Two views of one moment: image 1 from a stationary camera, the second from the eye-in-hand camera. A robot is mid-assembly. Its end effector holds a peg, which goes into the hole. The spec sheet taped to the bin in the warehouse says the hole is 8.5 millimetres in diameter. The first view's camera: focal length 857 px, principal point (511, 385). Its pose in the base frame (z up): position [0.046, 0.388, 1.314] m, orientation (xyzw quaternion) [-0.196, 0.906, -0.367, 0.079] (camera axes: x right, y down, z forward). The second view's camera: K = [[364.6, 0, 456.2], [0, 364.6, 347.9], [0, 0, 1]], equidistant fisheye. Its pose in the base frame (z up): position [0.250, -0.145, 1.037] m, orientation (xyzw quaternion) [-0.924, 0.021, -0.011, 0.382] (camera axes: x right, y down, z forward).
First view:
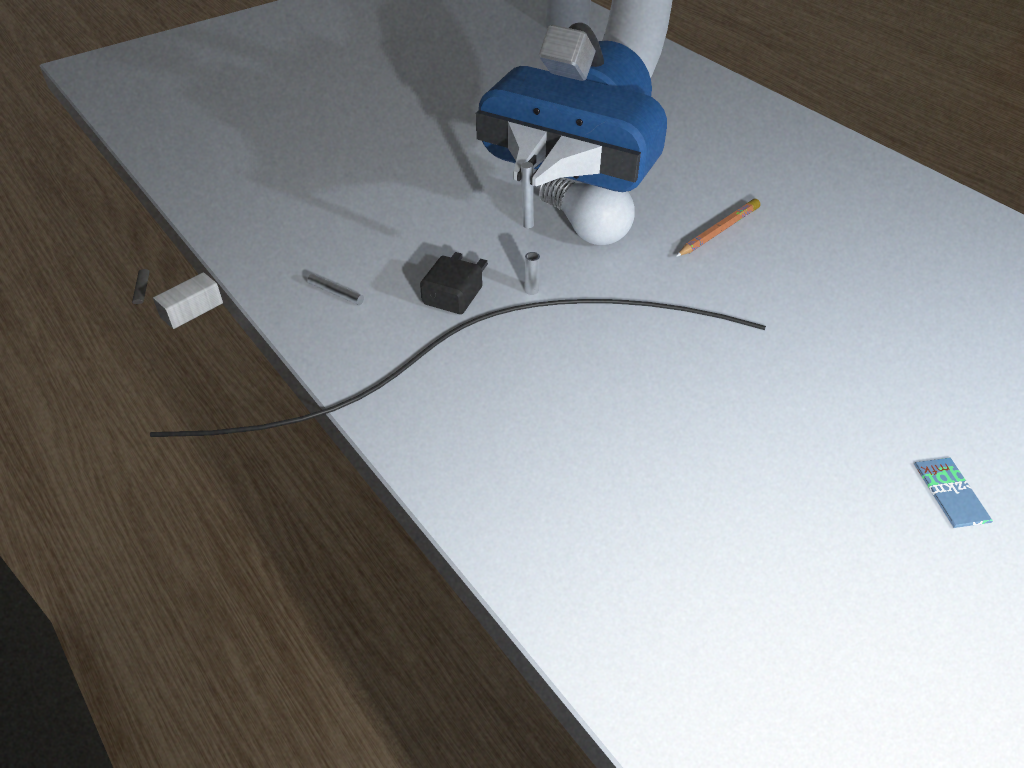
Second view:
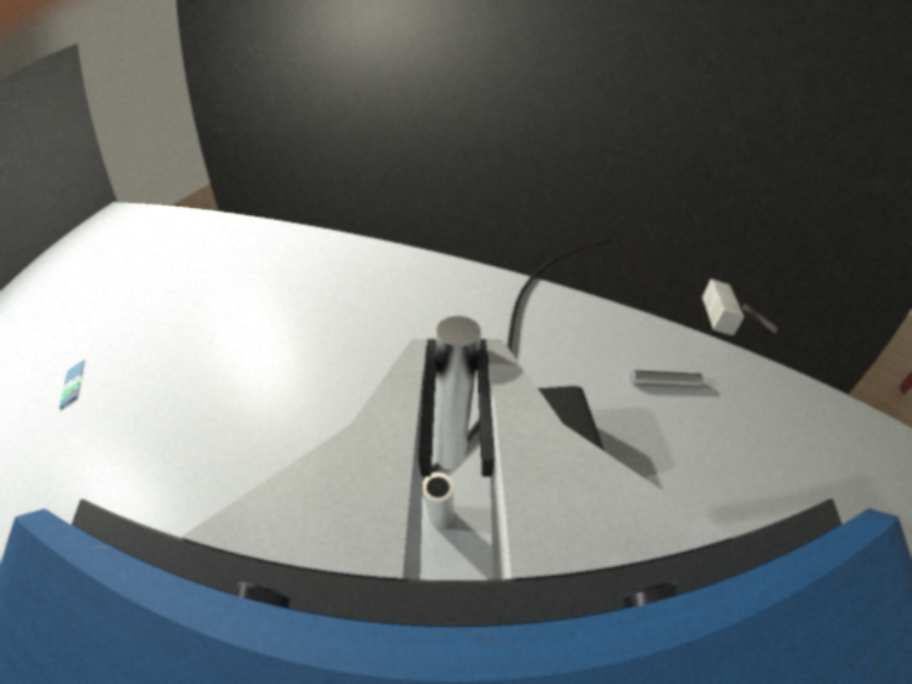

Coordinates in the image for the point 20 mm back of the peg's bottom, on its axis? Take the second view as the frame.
(452, 419)
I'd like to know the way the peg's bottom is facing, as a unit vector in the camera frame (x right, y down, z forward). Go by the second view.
[-0.04, 0.70, 0.71]
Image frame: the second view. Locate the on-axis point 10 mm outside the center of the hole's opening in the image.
(436, 475)
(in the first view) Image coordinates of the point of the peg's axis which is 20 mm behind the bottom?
(527, 201)
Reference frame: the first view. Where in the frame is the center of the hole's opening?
(532, 256)
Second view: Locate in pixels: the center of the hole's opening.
(437, 486)
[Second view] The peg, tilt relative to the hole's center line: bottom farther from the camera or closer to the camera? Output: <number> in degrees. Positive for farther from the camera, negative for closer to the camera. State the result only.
0
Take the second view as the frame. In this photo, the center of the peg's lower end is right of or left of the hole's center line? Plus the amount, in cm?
0.46 cm right
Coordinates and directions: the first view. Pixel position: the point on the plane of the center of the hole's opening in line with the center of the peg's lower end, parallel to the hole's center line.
(527, 253)
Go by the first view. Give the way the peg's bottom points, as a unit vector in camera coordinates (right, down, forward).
[0.03, 0.71, 0.70]
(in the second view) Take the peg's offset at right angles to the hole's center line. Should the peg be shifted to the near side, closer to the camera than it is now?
No
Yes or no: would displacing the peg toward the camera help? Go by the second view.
No
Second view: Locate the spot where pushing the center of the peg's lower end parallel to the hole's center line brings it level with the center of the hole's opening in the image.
(451, 490)
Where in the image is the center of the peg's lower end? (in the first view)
(528, 225)
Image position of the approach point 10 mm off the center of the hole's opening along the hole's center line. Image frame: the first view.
(532, 245)
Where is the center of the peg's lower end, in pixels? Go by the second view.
(450, 456)
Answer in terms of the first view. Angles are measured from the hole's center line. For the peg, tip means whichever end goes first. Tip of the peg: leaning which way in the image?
Right
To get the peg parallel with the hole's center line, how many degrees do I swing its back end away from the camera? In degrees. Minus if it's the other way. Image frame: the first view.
-1
